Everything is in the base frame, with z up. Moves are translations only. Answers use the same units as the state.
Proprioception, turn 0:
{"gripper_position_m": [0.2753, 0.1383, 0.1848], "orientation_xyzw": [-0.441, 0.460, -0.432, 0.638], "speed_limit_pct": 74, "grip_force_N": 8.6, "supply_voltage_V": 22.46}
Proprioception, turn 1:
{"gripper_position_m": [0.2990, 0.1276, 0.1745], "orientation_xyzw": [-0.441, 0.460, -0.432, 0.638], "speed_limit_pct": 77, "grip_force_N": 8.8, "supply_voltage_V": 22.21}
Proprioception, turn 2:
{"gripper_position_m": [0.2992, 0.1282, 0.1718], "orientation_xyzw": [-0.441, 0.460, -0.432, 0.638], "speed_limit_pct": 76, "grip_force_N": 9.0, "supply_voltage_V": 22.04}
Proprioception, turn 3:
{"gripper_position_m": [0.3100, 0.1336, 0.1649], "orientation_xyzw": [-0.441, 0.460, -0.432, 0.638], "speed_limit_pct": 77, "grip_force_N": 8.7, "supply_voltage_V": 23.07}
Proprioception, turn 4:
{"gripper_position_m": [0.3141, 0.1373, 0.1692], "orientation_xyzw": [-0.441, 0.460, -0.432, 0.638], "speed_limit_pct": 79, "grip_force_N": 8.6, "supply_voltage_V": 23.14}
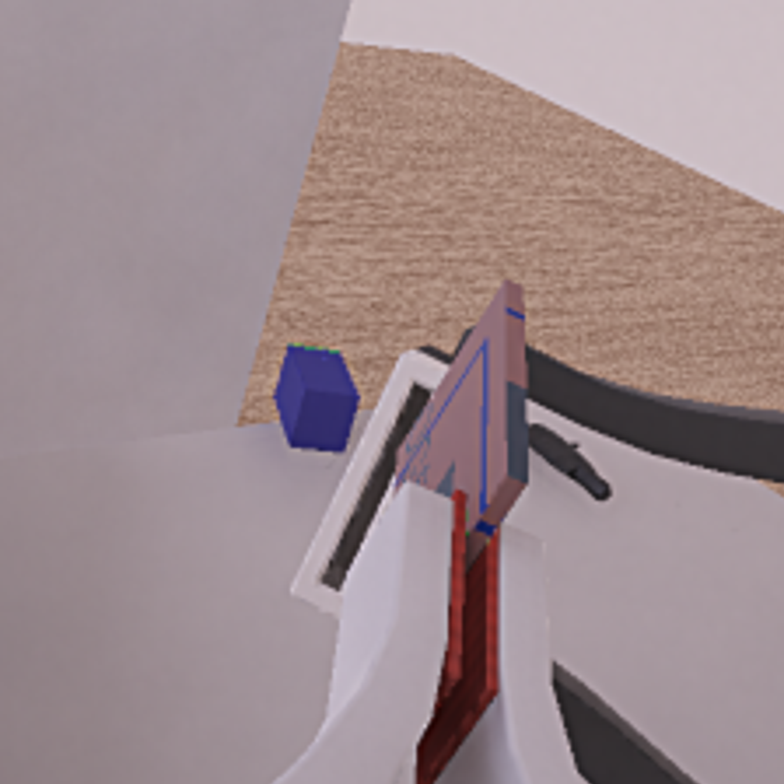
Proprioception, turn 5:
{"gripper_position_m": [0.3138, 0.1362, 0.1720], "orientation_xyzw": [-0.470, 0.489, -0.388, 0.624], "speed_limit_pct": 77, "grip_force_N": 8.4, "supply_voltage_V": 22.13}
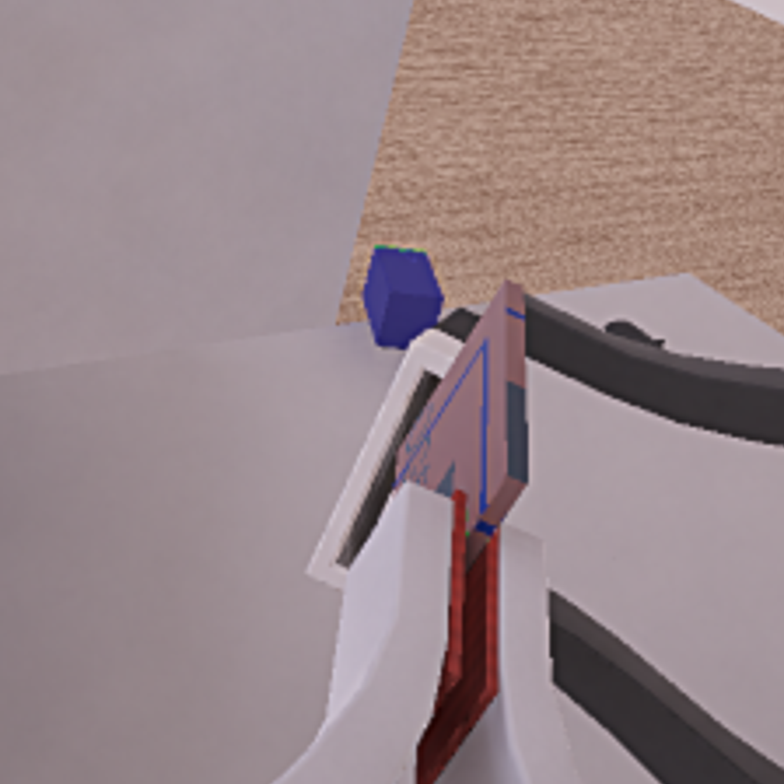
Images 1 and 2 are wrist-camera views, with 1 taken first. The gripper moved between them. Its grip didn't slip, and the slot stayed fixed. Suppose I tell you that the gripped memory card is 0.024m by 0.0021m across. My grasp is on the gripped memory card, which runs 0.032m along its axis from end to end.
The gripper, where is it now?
[0.3138, 0.1362, 0.1720]
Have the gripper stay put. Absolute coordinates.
[0.3138, 0.1362, 0.1720]
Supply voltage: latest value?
22.13 V
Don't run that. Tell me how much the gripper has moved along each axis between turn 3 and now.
[0.0038, 0.0026, 0.0071]
